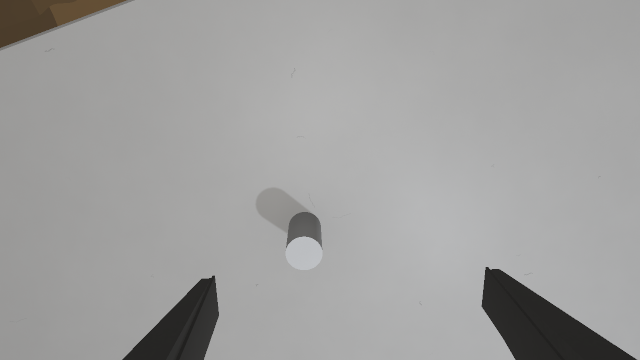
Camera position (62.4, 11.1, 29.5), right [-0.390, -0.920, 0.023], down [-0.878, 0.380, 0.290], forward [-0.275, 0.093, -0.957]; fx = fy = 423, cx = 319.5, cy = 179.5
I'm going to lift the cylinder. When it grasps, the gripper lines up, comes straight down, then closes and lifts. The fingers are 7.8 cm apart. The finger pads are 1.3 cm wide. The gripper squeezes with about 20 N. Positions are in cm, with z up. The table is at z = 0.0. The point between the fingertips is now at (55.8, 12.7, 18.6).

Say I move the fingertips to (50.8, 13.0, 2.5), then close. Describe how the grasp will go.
A finger hits the cylinder on the way in.

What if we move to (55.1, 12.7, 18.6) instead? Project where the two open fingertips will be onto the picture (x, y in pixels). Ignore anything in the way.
(227, 313) and (489, 304)

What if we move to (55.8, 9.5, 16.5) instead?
(317, 226) and (551, 219)

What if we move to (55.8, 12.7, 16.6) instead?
(229, 262) and (459, 255)

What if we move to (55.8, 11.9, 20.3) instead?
(229, 322) and (536, 311)

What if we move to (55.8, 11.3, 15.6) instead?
(269, 235) and (487, 229)

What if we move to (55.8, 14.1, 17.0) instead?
(187, 284) and (422, 276)
